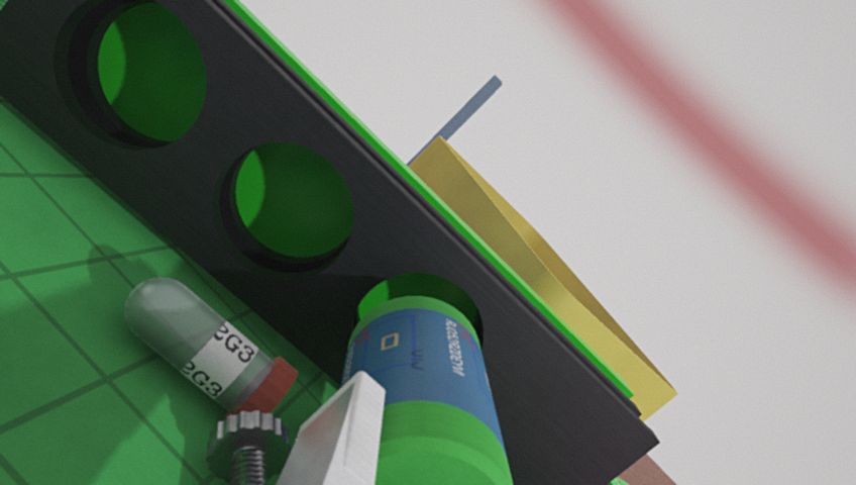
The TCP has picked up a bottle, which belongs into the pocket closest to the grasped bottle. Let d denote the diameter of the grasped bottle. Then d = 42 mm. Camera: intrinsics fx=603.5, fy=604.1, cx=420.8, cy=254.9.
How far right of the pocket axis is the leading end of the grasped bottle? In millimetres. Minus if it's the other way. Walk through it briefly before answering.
Leading end at (414, 353), pocket at (417, 335)
Gap along the axis ≈ 11.6 mm
Pushed straight in, it lands at (414, 338)
Its miss has a component of 3.2 px left
Scale that way ≈ 2.96 px/mm
Offset = 3.2 / 2.96 = 1.1 mm
Answer: -1.1
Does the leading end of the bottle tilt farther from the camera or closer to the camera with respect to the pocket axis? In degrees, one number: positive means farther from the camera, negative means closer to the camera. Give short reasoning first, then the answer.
If it were straight, the bottle would be seen about 26° from end-on
It's seen about 29° from end-on
Its back end leans 29 - 26 = 3° farther from the camera, so its leading end points closer to the camera
Answer: -3
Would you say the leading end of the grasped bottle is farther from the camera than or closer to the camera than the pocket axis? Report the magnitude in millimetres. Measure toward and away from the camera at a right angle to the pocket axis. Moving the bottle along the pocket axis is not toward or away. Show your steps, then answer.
Leading end at (414, 353), pocket at (417, 335)
Gap along the axis ≈ 11.6 mm
Pushed straight in, it lands at (414, 338)
Its miss has a component of 2.6 px farther from the camera
Scale that way ≈ 2.72 px/mm
Offset = 2.6 / 2.72 = 1.0 mm
Answer: Farther, 1.0 mm
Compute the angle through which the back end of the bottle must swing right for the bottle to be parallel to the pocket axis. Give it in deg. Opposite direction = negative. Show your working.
Leading end at (414, 353)
50 mm back along its center line: (416, 455)
If it were straight, that would be at (412, 446)
The difference has a component of 4.0 px right
At about 4.15 px/mm, that's 4.0 / 4.15 = 1.0 mm
Its back end leans asin(1.0 / 50) = 1° that way, so its leading end points left
Answer: -1
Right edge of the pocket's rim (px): (483, 336)
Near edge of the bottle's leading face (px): (414, 299)
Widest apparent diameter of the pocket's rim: 132 px
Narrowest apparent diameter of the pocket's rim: 121 px
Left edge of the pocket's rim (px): (351, 335)
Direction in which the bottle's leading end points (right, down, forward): [-0.02, -0.34, 0.94]
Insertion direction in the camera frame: [0.00, -0.29, 0.96]
